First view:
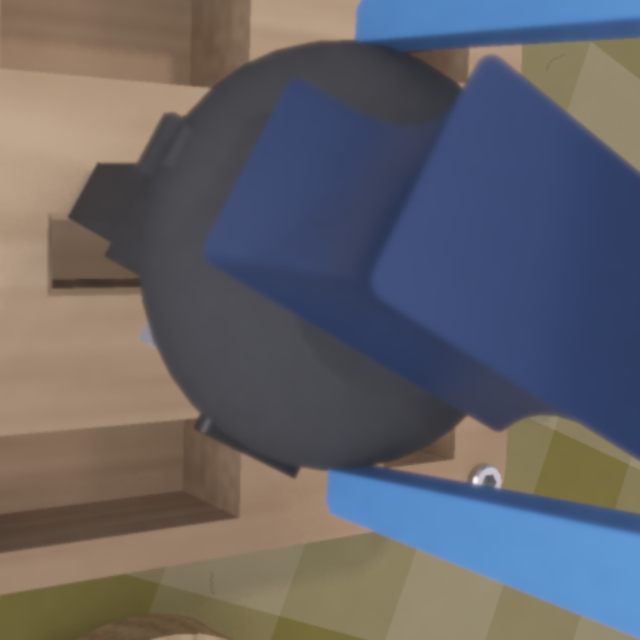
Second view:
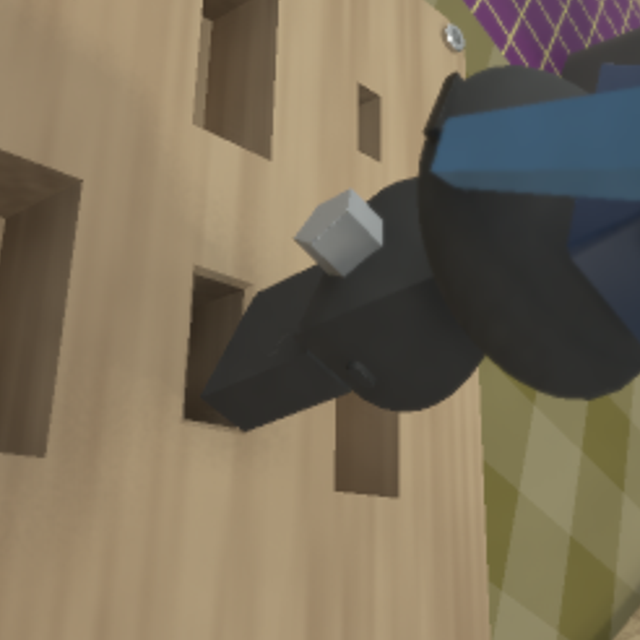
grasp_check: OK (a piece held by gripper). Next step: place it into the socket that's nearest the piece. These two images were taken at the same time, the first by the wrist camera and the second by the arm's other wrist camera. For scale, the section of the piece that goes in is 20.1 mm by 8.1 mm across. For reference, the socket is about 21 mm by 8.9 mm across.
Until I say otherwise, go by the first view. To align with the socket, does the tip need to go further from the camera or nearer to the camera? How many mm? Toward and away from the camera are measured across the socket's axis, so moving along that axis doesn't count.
Nearer, 1 mm
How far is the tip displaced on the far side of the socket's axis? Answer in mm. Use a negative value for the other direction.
+1
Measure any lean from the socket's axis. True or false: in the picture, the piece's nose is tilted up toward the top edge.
True
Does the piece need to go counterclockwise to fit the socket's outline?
Yes
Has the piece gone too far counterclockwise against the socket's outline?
No
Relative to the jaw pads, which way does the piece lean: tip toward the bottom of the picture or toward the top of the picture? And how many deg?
Up, 2.6°
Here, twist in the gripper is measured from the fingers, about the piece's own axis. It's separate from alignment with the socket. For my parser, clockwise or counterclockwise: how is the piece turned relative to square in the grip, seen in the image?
clockwise
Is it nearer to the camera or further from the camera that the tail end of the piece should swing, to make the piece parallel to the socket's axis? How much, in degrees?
Further, 4.6°
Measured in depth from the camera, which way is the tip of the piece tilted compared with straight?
Away from the camera
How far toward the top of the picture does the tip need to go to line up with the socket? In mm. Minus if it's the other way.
-4
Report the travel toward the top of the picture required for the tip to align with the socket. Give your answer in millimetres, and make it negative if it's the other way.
-4
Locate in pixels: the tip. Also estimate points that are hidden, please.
[144, 227]
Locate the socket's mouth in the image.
[129, 254]
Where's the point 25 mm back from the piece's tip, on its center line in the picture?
[221, 239]
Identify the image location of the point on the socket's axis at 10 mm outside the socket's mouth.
[163, 258]
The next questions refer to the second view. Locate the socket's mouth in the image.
[219, 349]
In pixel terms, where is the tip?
[247, 361]
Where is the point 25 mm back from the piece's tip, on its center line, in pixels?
[374, 306]
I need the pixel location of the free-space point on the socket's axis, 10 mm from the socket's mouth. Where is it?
[268, 334]
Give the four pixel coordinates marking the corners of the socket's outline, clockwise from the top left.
[198, 271], [248, 288], [240, 427], [187, 418]
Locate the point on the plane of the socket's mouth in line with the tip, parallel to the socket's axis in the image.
[239, 363]
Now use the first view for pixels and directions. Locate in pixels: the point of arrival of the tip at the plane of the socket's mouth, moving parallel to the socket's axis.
[139, 227]
